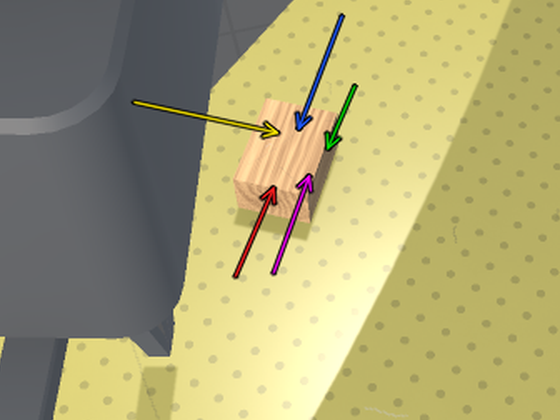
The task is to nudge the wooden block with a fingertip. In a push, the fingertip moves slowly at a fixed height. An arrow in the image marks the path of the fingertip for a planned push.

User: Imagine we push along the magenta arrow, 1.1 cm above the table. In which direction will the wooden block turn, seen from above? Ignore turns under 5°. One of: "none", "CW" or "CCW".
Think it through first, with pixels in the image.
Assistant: The push goes from [273, 273] to [309, 176].
In the image, it goes mostly up.
The center of mass is at [287, 160]. Projected to the push's height, it's at [287, 153].
The push's line passes right of the center of mass.
Pushing up, right of the center of mass, turns it counterclockwise.
Answer: CCW
